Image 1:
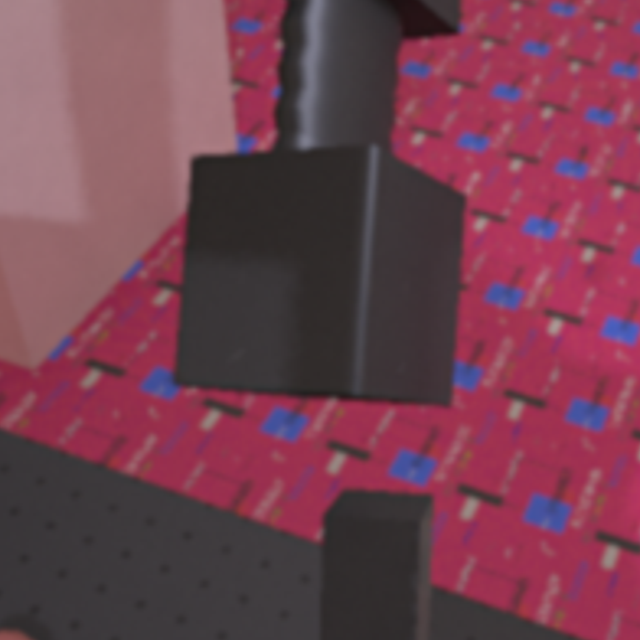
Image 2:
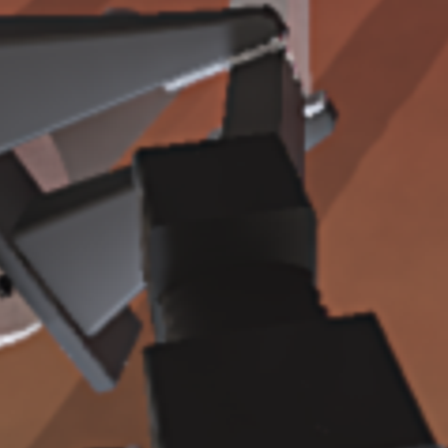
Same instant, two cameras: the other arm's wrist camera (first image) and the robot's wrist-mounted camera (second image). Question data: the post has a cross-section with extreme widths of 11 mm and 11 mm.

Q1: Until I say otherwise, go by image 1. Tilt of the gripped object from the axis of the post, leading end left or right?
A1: Left
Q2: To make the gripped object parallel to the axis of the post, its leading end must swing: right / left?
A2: Right
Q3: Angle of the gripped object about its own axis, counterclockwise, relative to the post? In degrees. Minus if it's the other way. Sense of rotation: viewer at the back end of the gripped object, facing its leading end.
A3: -19.4
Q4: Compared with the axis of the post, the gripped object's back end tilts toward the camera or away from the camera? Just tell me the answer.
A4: Away
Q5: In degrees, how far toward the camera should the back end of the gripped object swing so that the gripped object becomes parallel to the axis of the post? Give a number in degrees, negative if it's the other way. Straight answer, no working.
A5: 12.6
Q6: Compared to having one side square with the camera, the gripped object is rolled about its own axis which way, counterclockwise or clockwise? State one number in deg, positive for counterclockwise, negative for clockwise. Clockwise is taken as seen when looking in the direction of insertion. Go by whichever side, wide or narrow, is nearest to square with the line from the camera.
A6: -32.6
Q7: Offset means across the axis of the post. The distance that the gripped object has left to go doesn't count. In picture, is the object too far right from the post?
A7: No
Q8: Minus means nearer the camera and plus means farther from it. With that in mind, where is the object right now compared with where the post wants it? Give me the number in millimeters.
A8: -4.0 mm
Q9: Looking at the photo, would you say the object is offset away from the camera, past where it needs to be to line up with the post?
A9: No
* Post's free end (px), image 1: (380, 503)
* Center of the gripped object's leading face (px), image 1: (318, 397)
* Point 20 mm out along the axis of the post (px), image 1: (386, 331)
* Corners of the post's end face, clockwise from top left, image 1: (343, 487), (434, 494), (421, 522), (322, 514)
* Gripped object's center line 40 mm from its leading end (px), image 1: (345, 32)
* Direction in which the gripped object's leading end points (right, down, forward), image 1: [-0.07, 1.00, -0.03]
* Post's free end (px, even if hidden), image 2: (261, 181)
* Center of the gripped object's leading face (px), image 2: (211, 205)
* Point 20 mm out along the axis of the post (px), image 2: (257, 252)
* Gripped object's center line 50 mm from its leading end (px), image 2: (272, 406)
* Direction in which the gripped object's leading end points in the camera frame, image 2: [-0.25, -0.40, 0.88]
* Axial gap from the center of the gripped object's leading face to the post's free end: 13.1 mm
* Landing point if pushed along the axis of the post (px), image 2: (216, 160)
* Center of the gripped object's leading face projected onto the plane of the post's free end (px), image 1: (316, 513)
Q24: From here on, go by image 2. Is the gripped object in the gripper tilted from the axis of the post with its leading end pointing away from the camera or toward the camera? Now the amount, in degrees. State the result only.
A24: Away, 5.6 deg
